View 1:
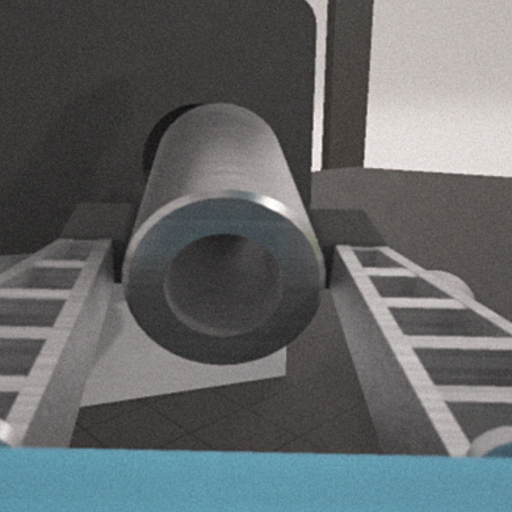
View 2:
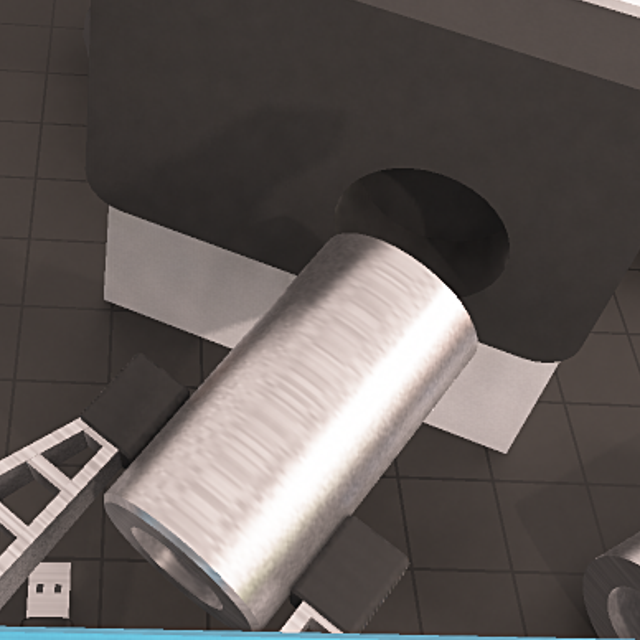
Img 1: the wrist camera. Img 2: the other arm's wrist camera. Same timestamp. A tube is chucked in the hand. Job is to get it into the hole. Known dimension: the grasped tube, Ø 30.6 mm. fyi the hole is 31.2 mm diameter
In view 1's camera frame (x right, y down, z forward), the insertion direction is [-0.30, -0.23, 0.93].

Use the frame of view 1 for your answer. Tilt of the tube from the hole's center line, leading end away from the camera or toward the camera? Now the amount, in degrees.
14° away

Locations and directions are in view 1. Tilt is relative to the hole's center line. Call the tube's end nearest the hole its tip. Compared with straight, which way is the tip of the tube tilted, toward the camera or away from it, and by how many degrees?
Away from the camera, 14°

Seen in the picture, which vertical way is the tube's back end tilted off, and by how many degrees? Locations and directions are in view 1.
Down, 17°

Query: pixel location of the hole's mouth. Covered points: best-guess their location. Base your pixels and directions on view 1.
(199, 163)

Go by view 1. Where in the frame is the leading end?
(219, 167)

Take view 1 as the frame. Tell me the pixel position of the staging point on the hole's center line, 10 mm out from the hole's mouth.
(210, 166)

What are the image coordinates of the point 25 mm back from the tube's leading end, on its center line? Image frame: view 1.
(220, 206)

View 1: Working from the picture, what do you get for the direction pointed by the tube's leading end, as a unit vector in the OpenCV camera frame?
[0.00, -0.46, 0.89]

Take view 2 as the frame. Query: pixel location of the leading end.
(397, 300)

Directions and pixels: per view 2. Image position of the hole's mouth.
(419, 236)

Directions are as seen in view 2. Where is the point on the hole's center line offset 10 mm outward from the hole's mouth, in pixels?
(405, 276)

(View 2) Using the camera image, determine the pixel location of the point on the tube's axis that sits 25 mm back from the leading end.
(307, 409)

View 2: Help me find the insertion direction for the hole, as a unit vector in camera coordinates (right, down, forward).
[0.38, -0.67, 0.64]

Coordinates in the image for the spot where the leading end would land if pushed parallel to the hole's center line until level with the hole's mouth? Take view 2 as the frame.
(420, 236)

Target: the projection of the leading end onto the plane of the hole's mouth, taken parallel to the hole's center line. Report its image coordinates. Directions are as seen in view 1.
(200, 163)

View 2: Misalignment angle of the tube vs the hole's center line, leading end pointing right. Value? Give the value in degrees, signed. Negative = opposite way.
+17
